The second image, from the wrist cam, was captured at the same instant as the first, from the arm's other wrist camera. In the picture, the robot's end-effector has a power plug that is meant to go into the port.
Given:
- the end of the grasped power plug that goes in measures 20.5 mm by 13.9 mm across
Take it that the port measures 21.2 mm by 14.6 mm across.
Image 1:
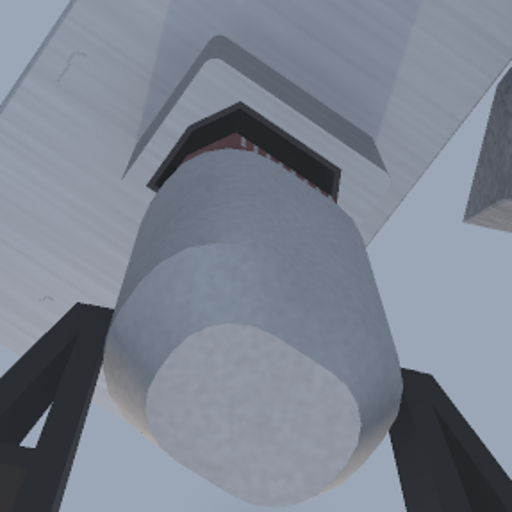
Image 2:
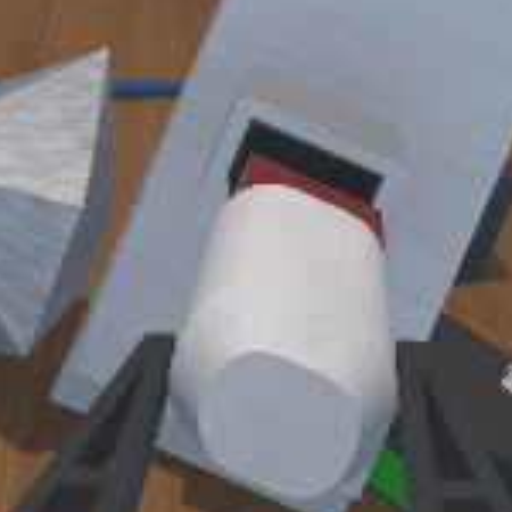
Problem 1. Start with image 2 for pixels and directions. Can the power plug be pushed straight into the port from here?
Yes. It's lined up and straight, so slide it straight in.
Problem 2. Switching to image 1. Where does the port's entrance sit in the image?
[254, 185]
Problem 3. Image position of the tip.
[252, 212]
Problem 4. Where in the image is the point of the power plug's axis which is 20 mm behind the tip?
[252, 282]
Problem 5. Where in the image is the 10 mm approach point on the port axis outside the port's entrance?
[254, 212]
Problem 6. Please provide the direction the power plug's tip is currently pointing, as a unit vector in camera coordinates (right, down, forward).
[0.00, -0.21, 0.98]
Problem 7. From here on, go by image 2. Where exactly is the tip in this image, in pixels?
[297, 224]
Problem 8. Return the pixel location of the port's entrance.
[297, 193]
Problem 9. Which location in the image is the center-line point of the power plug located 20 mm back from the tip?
[290, 296]
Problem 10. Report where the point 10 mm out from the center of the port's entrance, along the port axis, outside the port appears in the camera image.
[295, 222]
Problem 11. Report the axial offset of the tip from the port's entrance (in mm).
10.4
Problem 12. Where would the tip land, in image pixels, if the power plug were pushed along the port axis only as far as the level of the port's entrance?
[299, 194]
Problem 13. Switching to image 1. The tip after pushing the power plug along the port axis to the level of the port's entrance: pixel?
[252, 184]
